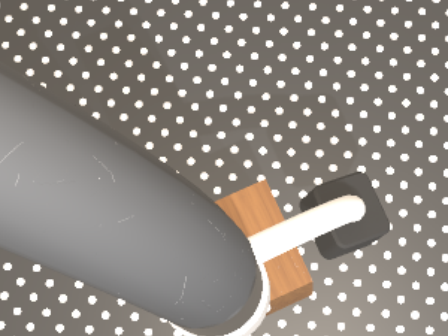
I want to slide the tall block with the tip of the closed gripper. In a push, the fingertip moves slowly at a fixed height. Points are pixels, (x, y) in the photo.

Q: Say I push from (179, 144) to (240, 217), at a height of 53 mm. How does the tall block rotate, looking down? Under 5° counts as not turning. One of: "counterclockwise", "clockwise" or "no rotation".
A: no rotation
